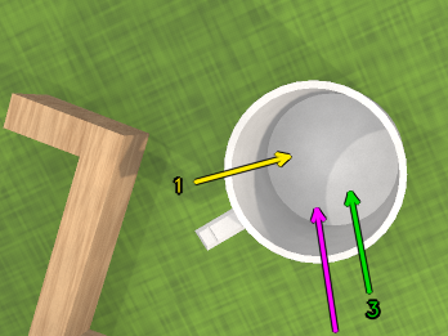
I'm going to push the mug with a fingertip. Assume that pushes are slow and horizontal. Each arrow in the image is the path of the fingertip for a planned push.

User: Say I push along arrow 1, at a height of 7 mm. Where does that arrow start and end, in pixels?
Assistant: From (195, 181) to (288, 156)

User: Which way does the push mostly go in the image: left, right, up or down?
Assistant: right

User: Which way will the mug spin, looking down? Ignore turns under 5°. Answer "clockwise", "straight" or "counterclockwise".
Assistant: clockwise
